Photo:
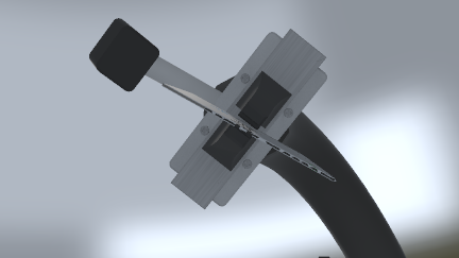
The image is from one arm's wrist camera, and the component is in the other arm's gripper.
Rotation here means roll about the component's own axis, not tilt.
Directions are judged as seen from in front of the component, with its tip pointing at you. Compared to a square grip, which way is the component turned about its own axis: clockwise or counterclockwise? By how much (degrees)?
Counterclockwise, 9 degrees

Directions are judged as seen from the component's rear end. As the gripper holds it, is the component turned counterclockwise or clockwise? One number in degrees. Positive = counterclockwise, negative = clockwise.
-9

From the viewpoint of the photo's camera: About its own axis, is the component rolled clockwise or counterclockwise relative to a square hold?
Counterclockwise

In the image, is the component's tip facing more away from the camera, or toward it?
Toward
